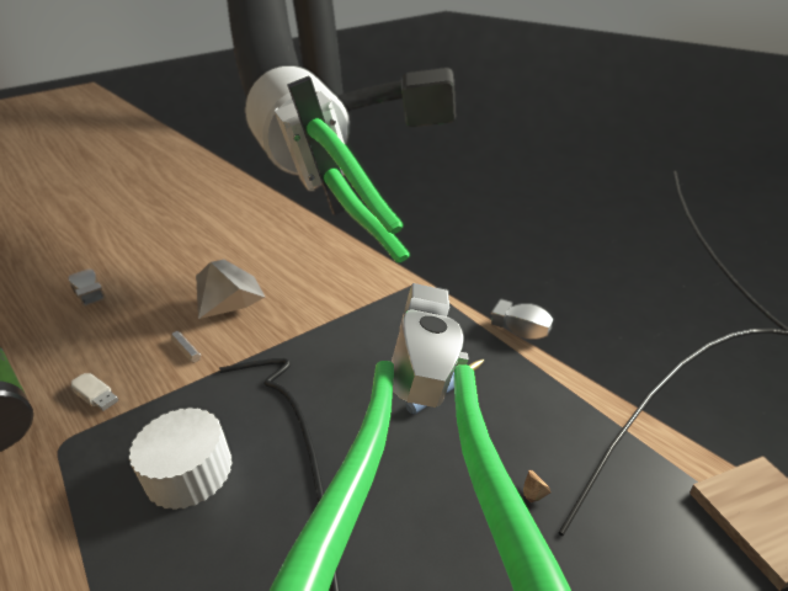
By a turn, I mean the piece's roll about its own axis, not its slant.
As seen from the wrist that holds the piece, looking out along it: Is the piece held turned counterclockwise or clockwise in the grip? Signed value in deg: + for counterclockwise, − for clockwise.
-11
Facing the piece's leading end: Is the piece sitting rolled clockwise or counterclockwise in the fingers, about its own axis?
Counterclockwise
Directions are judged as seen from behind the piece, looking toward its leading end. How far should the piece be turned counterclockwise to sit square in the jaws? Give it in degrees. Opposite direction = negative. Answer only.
11
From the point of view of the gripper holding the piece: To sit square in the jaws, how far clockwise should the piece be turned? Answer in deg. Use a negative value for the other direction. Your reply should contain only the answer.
-11
